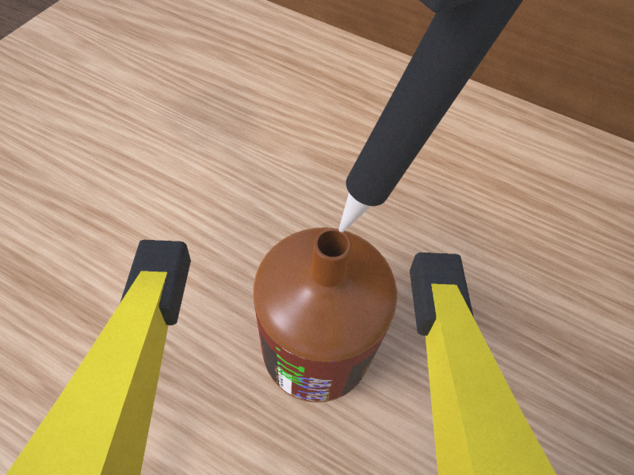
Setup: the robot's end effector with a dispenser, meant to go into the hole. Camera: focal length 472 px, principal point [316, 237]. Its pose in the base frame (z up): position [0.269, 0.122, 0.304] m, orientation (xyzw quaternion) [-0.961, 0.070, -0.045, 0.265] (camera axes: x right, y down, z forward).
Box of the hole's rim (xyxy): [317, 230, 347, 257]
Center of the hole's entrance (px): [332, 243]

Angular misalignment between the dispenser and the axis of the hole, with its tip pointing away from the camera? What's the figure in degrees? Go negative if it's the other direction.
-5
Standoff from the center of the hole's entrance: 0.0143 m

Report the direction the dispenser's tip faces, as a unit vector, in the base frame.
[-0.25, -0.01, -0.97]

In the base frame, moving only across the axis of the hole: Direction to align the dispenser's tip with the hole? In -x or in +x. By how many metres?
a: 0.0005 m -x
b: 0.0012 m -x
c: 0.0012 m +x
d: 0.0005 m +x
b

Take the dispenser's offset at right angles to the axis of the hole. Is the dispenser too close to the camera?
Yes.

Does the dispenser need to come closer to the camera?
No.

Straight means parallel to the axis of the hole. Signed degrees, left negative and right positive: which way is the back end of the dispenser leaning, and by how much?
+14°
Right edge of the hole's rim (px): [347, 246]
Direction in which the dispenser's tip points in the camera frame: [-0.29, 0.54, 0.79]
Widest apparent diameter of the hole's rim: 30 px
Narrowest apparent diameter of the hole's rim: 26 px

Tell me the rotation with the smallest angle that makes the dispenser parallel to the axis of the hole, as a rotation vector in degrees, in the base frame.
[1, -15, 0]
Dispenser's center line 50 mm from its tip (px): [410, 117]

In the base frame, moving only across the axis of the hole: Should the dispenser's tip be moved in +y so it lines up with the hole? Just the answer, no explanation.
Yes
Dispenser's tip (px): [341, 229]
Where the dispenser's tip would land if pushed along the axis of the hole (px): [337, 251]
